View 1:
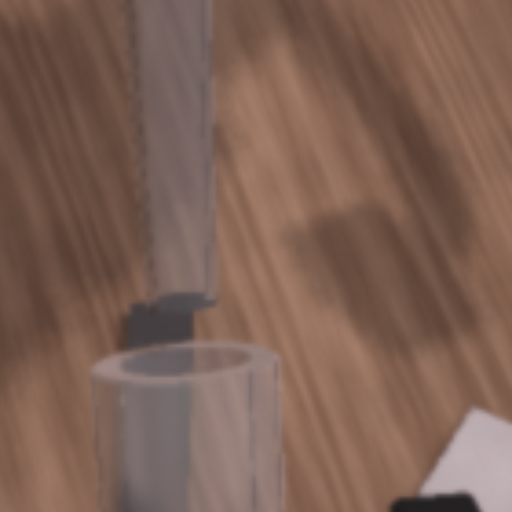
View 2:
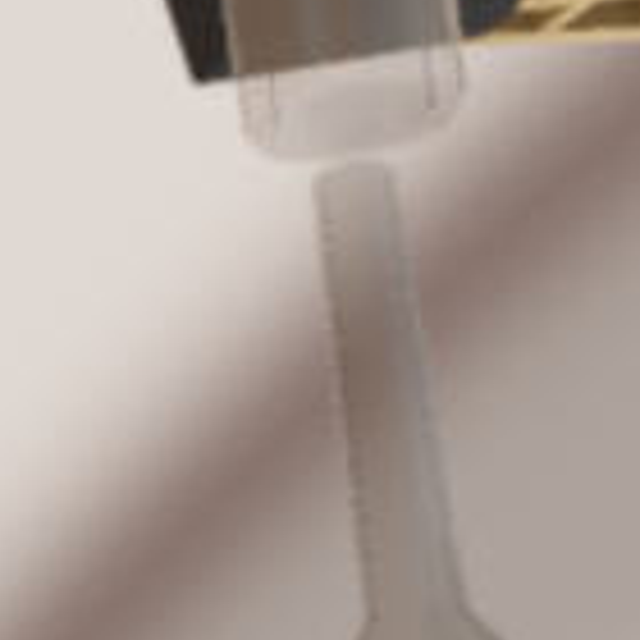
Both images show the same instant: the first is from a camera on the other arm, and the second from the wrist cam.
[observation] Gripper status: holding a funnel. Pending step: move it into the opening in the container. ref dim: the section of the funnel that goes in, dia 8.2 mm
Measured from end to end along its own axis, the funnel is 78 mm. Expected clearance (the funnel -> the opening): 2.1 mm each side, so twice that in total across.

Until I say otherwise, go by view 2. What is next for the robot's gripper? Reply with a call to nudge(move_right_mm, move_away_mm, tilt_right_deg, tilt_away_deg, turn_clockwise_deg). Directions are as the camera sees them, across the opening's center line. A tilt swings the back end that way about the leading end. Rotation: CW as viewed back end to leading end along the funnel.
nudge(0.9, 1.0, 0, 0, 0)
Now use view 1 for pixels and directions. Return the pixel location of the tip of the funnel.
[182, 305]
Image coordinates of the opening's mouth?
[183, 361]
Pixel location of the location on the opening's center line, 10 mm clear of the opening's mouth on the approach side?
[178, 253]
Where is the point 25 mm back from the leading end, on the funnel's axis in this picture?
[167, 21]
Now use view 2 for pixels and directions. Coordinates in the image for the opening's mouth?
[354, 118]
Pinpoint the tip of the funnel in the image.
[352, 176]
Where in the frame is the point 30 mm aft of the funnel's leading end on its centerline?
[407, 552]
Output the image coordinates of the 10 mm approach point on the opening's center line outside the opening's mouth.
[372, 241]
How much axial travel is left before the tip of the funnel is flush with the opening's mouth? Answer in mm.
5 mm
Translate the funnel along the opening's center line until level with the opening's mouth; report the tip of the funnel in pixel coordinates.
[343, 115]
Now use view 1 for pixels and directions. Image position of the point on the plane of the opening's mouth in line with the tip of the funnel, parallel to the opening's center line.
[184, 358]
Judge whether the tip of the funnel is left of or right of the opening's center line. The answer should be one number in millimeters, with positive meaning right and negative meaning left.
0
